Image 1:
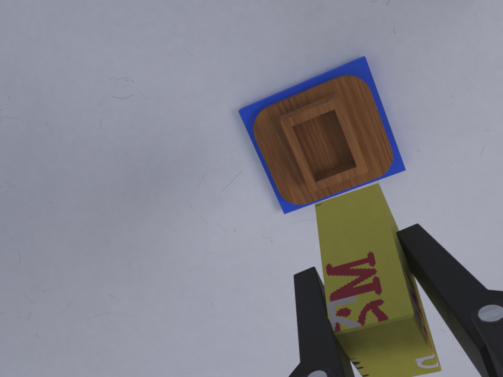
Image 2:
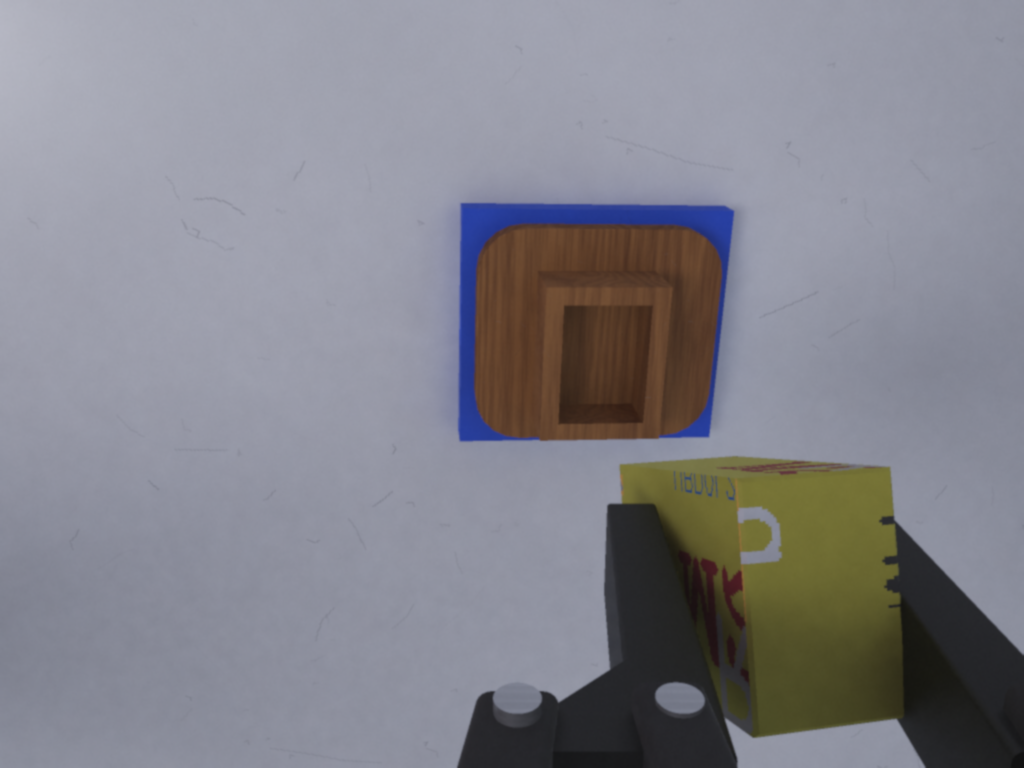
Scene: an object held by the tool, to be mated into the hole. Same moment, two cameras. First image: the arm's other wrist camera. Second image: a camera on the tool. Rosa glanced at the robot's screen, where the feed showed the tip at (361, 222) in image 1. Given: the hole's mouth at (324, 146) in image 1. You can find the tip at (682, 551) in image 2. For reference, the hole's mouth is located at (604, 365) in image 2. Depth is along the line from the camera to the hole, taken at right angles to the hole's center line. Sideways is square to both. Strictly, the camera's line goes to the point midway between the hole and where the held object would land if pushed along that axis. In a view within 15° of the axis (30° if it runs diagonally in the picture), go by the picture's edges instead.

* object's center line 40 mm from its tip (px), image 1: (385, 340)
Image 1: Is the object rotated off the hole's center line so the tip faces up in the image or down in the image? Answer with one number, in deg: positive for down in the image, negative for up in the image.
-23
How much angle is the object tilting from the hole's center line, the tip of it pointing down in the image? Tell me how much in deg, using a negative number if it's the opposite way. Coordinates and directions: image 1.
-23
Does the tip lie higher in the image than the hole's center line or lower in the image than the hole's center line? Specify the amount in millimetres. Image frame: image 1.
0 mm
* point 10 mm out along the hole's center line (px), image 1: (325, 151)
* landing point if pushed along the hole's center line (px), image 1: (339, 146)
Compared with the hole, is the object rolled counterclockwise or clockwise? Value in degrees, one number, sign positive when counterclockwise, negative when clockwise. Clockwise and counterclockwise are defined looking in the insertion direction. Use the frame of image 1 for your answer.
2
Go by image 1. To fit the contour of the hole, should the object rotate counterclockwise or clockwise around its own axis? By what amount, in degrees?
clockwise, 2 degrees
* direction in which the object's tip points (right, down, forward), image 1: [0.02, -0.67, 0.74]
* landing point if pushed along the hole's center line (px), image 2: (579, 355)
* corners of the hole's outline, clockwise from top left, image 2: (564, 305), (652, 305), (643, 423), (558, 424)
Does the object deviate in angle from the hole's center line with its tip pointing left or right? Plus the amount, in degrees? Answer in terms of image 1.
left, 5 degrees
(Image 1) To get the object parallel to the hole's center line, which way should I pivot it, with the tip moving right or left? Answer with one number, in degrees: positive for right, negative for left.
5
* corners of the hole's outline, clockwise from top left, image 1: (292, 126), (334, 109), (356, 166), (315, 182)
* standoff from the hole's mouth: 95 mm
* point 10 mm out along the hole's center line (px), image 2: (612, 379)
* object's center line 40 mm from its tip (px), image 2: (809, 594)
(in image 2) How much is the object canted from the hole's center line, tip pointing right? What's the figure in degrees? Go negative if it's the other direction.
-16
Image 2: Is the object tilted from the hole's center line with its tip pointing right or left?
left
